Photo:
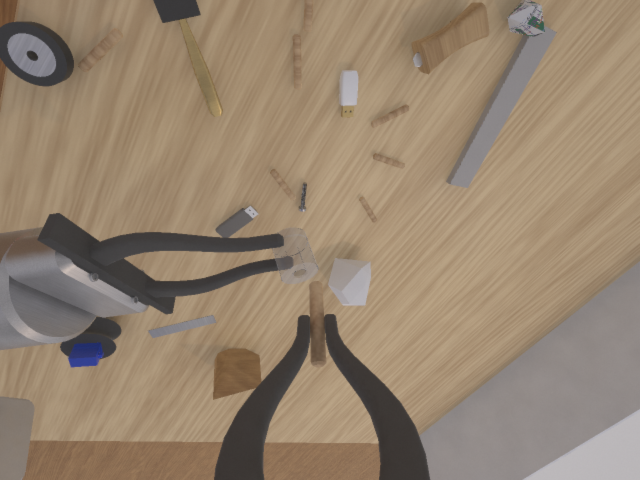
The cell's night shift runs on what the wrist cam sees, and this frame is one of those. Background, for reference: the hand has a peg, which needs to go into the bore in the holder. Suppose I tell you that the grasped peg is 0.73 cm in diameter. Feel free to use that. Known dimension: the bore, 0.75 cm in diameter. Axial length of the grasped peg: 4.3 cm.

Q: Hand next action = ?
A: Swing the peg's rear end 16° to the right and 3° further from the camera, pivoting on its leading end. Move the peg 6 mm to the left. Then slide it straight in.
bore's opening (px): [300, 273]
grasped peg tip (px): [315, 282]
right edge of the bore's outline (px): [306, 271]
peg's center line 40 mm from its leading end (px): [318, 359]
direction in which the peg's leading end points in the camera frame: [-0.05, -0.81, 0.58]
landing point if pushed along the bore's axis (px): [311, 270]
